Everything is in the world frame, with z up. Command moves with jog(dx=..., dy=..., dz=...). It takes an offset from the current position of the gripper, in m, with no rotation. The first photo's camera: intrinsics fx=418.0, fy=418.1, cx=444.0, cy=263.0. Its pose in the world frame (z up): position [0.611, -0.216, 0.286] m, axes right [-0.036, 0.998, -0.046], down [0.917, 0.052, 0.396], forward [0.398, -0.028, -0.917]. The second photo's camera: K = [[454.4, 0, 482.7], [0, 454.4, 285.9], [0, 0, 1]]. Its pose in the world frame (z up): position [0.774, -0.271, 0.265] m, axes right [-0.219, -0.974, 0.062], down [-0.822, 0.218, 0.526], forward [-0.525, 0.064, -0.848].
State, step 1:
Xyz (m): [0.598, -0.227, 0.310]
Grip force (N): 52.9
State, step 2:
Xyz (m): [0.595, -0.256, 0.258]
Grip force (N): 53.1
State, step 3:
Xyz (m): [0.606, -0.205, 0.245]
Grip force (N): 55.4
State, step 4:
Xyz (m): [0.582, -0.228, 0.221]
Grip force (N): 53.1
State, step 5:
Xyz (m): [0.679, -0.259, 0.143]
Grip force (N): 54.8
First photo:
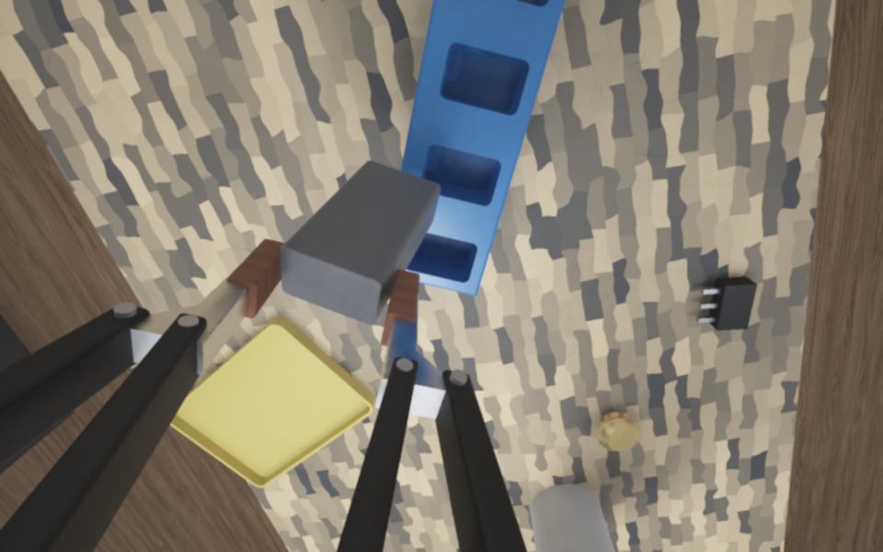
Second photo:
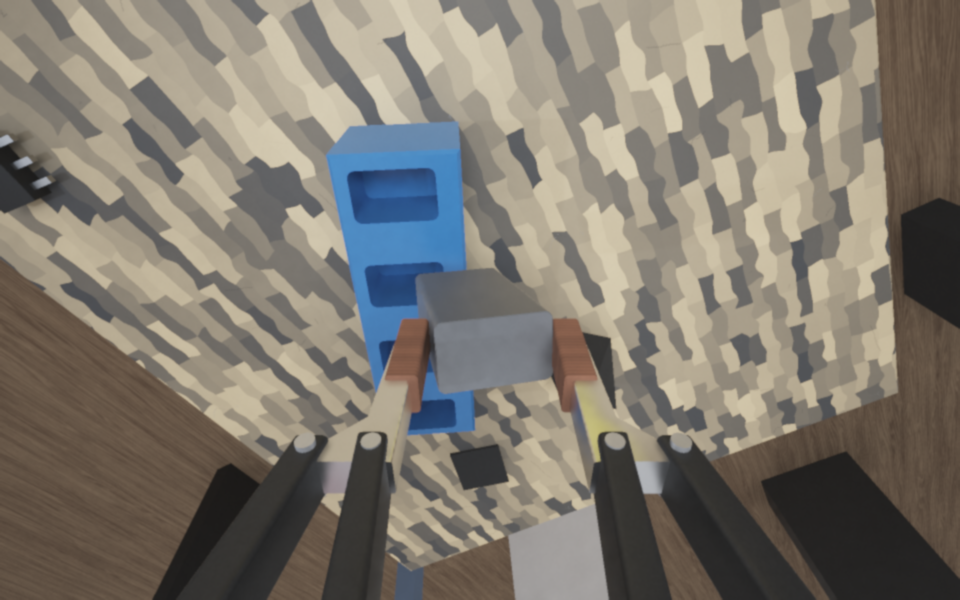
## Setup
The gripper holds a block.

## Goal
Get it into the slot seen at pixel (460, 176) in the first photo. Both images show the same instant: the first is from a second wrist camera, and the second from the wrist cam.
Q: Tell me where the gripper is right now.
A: [0.679, -0.259, 0.143]
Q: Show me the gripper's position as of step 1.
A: [0.598, -0.227, 0.310]
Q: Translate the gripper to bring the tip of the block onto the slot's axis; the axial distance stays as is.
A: jog(dx=-0.004, dy=0.029, dz=0.000)
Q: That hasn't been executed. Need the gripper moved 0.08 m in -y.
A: jog(dx=0.000, dy=-0.080, dz=0.000)
